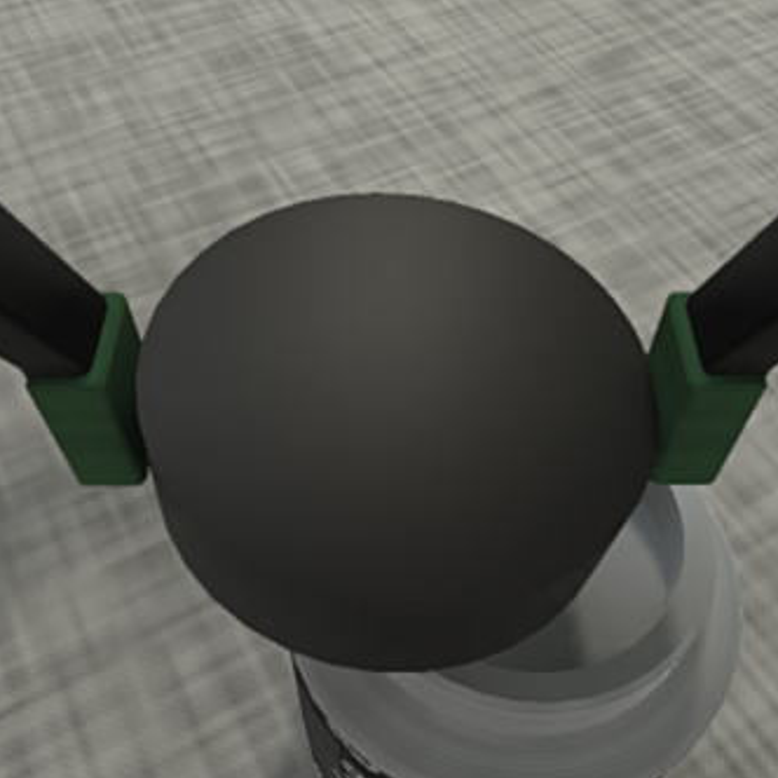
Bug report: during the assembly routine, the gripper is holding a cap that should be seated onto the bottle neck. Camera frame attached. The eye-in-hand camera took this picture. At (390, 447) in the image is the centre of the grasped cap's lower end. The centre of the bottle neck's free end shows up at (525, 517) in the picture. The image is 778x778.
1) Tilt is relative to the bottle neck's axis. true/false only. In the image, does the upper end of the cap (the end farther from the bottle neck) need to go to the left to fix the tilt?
true
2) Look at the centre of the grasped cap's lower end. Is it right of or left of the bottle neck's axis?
left
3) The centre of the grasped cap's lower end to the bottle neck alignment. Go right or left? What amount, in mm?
right, 19.1 mm
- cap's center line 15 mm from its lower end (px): (403, 376)
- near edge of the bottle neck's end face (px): (506, 699)
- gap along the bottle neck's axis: 12.9 mm
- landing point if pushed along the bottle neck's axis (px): (389, 498)
